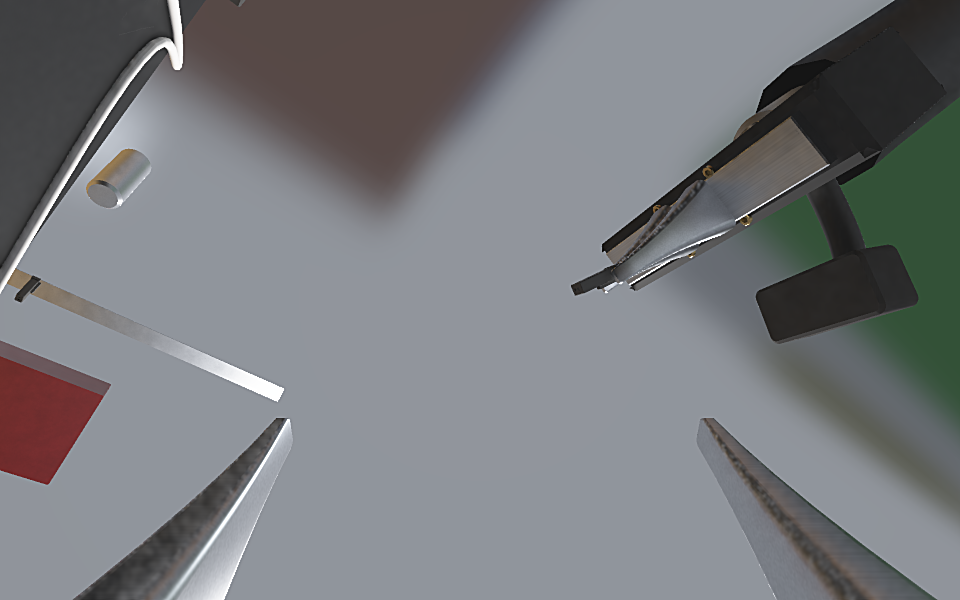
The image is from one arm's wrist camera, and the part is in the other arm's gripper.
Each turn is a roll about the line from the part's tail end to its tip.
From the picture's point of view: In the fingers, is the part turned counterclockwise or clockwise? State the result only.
Clockwise
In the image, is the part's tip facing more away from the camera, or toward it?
Toward
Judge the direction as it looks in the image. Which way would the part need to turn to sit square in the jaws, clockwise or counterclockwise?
Counterclockwise
